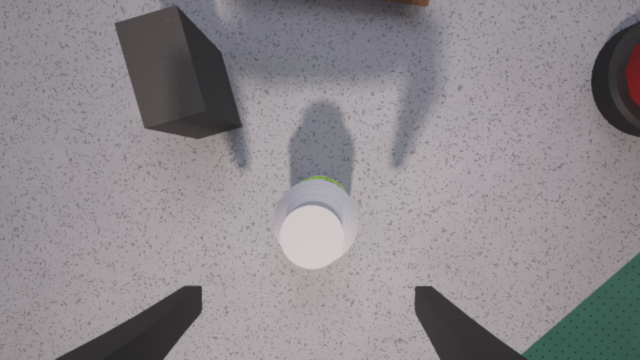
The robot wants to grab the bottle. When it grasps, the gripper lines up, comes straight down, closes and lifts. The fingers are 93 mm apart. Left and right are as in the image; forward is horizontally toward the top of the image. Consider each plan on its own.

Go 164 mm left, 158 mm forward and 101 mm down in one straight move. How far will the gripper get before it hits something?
About 48 mm

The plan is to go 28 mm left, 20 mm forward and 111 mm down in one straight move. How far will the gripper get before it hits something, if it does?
About 89 mm

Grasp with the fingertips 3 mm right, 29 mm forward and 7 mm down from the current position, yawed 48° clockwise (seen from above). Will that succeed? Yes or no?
Yes

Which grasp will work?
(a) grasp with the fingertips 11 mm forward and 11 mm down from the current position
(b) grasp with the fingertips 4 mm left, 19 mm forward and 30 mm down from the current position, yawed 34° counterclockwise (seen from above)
(b)
